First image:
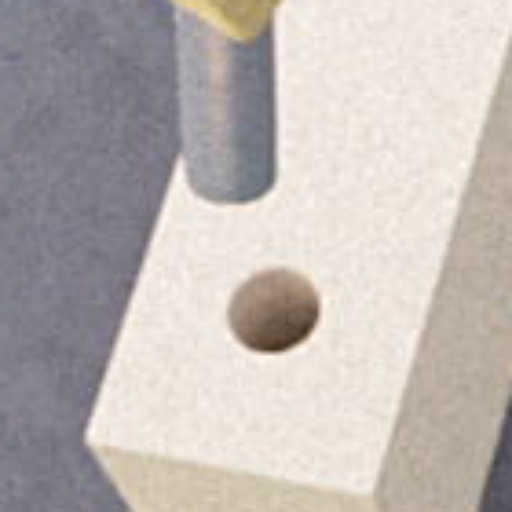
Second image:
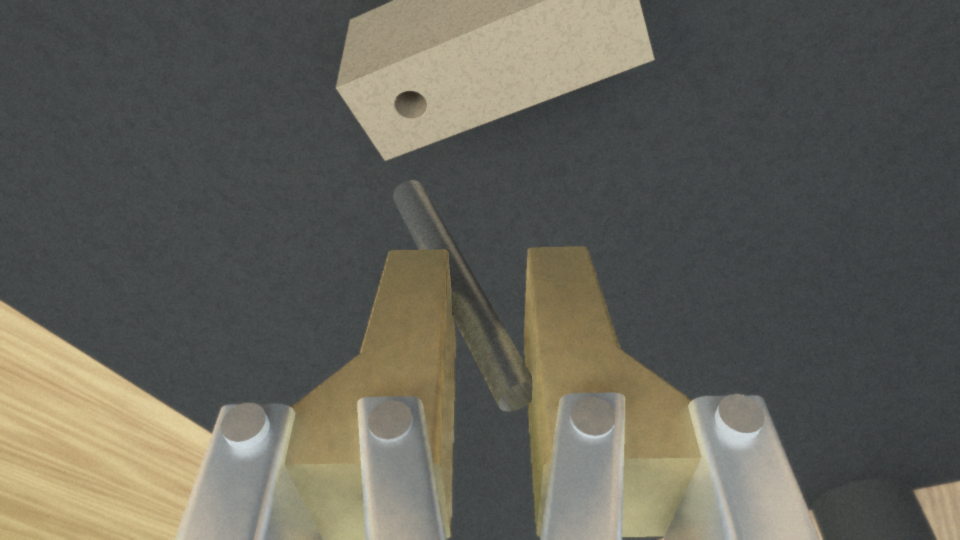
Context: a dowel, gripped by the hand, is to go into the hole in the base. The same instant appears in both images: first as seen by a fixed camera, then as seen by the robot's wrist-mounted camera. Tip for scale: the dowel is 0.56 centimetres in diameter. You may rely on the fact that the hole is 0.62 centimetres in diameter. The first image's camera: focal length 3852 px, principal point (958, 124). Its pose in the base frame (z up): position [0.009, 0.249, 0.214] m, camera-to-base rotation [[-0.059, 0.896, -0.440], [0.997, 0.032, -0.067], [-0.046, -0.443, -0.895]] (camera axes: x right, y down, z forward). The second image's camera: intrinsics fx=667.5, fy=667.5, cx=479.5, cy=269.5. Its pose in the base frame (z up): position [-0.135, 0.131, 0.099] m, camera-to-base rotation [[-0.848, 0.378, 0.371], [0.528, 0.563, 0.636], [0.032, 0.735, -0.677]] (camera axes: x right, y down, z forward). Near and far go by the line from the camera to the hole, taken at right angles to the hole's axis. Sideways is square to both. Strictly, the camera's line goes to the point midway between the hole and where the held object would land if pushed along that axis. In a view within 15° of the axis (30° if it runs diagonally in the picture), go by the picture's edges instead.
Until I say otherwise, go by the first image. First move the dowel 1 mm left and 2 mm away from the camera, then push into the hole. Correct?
No. Swing the dowel's back end 17 degrees left and 13 degrees towards the camera, pivoting on its leading end. Then make that move, and guide it straight in.
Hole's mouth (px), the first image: (274, 309)
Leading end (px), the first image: (232, 172)
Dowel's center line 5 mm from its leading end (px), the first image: (230, 113)
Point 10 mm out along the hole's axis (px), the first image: (241, 245)
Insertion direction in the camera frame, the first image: [0.05, 0.44, 0.90]
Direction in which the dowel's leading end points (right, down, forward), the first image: [-0.11, 0.70, 0.70]
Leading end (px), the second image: (408, 193)
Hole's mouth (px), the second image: (410, 105)
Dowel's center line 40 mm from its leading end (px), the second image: (499, 362)
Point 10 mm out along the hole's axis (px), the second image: (408, 136)
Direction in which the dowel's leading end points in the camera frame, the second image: [-0.38, -0.64, 0.67]
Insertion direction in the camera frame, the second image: [-0.03, -0.74, 0.68]
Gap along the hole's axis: 23 mm
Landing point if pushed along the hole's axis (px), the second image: (413, 116)
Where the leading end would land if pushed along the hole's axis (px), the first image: (308, 326)
